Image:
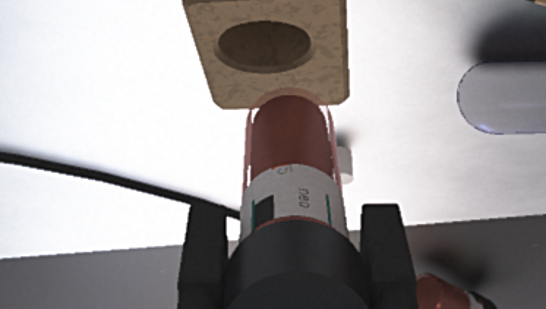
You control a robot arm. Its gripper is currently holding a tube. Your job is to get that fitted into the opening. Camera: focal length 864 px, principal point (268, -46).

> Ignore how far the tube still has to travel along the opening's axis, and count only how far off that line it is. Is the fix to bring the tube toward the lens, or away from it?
Toward the lens, 2 mm.

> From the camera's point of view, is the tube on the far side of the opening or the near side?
The far side

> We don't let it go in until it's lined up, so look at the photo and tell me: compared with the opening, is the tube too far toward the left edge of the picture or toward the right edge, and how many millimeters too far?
Toward the right edge, 6 mm

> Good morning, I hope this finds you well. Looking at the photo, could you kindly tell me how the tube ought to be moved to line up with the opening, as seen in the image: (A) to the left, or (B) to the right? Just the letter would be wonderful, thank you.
A

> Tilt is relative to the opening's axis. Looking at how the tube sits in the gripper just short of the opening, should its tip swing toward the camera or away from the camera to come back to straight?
Its tip should swing 34° toward the camera.

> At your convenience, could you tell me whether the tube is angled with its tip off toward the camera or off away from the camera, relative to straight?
Away
